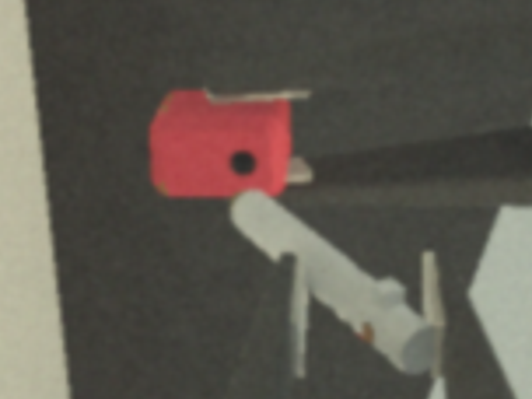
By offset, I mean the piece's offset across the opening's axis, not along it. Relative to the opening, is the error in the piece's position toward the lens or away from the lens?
Away from the lens
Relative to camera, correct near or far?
Near
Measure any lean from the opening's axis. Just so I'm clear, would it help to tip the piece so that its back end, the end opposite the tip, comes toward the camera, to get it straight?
No
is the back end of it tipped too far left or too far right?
right
